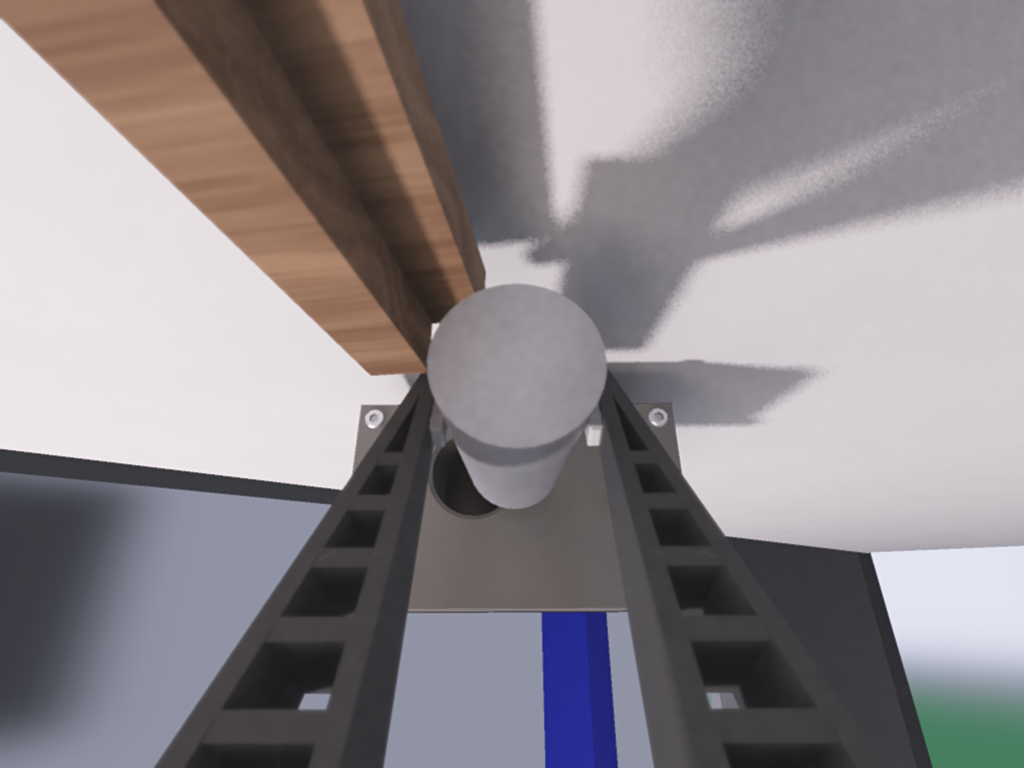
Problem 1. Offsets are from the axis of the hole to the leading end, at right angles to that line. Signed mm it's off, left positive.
-12.1 mm
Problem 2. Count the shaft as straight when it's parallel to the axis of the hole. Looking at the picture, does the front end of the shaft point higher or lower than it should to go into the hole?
higher
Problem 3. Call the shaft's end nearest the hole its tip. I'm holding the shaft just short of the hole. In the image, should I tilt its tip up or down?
Down
